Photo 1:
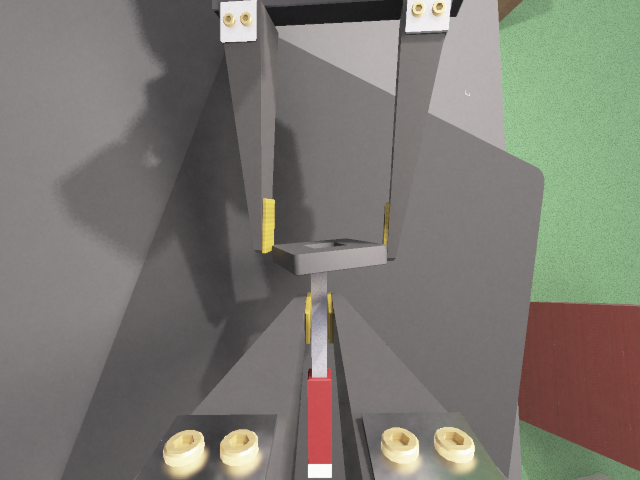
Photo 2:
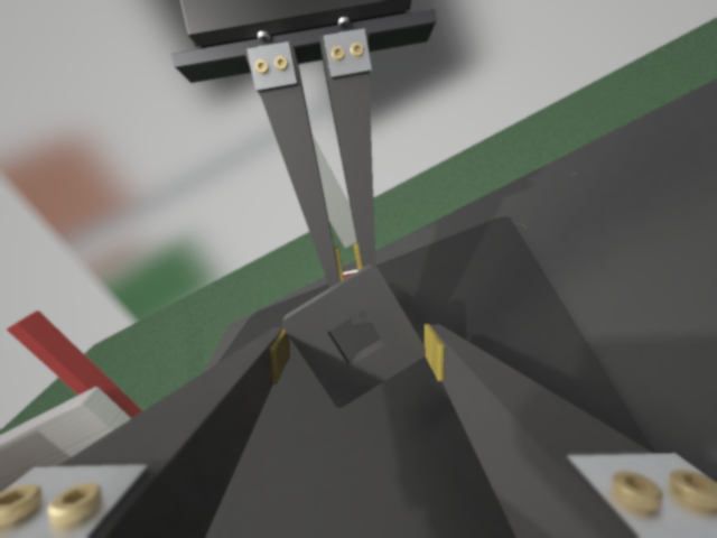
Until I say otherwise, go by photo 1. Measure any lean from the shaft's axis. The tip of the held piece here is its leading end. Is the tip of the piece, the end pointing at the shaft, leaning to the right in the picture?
Yes

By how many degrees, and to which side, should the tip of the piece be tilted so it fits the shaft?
3° to the left

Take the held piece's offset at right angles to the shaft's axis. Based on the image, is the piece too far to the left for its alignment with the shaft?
No

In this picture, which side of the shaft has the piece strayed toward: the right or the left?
It has strayed toward the right.

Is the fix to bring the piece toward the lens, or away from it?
Toward the lens, 7.0 mm.

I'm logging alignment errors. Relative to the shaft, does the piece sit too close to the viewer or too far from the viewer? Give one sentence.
It sits too far from the viewer.

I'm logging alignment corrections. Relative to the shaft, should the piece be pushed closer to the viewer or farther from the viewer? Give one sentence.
It should be pushed closer to the viewer.
